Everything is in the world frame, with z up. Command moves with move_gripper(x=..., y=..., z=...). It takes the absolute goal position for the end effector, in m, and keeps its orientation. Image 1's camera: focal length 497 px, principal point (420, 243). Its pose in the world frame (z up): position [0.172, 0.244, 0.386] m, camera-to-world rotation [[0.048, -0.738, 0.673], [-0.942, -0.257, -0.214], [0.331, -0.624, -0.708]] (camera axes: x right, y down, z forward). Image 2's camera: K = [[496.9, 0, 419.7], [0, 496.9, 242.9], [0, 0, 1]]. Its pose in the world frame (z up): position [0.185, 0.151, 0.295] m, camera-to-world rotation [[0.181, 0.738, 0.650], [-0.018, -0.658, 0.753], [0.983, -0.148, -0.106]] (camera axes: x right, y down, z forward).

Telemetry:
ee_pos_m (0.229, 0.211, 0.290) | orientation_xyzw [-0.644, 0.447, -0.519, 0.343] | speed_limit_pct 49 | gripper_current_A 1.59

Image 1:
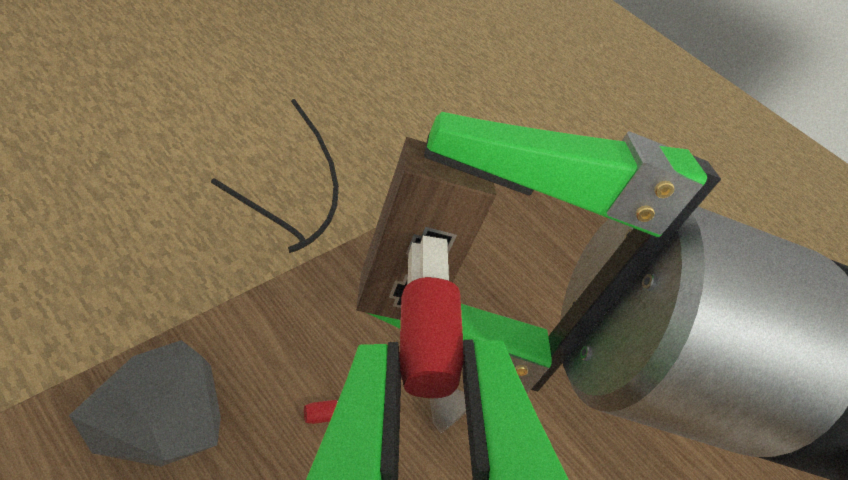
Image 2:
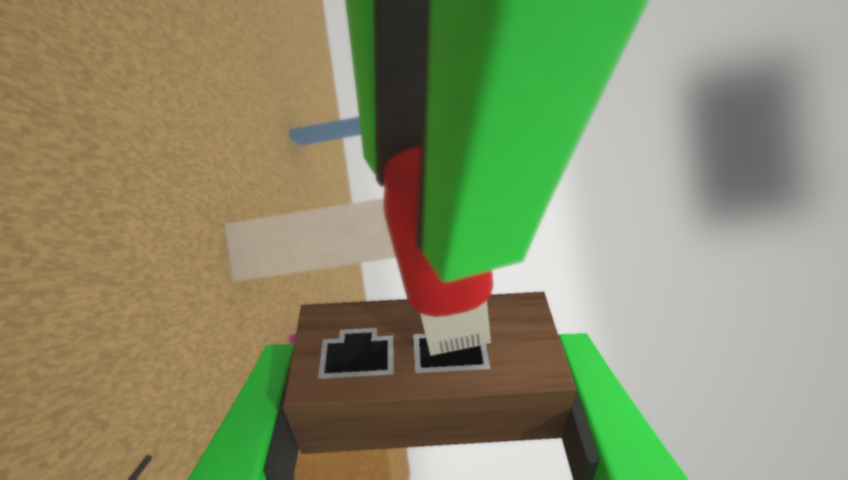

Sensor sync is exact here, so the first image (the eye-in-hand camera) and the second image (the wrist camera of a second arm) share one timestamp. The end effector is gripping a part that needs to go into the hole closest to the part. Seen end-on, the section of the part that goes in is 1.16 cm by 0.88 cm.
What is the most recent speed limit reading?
49%

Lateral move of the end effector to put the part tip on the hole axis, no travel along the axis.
move_gripper(x=0.229, y=0.210, z=0.289)
